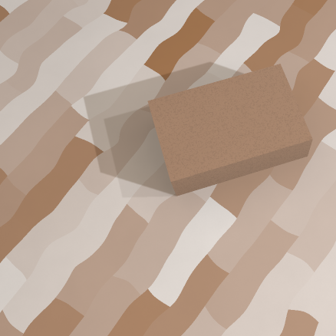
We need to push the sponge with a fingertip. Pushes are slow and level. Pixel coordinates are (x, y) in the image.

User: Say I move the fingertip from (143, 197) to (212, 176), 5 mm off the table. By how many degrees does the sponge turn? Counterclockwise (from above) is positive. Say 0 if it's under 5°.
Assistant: 21
